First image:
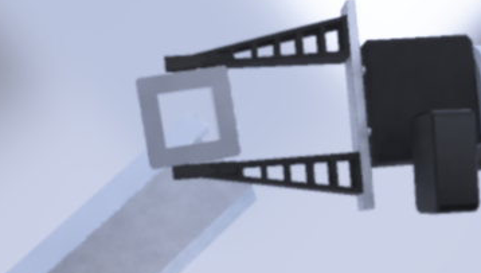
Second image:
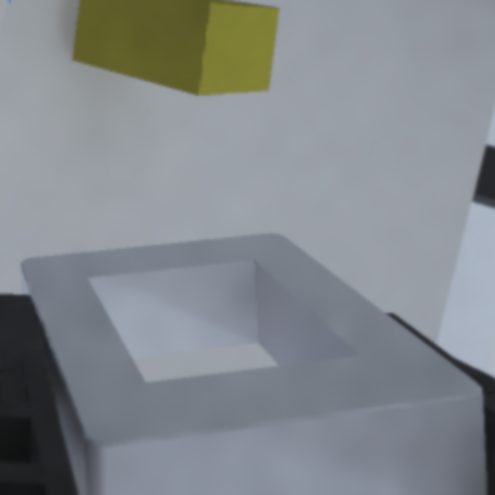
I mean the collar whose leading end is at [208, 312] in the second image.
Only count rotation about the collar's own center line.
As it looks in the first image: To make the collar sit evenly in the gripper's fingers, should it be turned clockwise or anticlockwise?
Clockwise
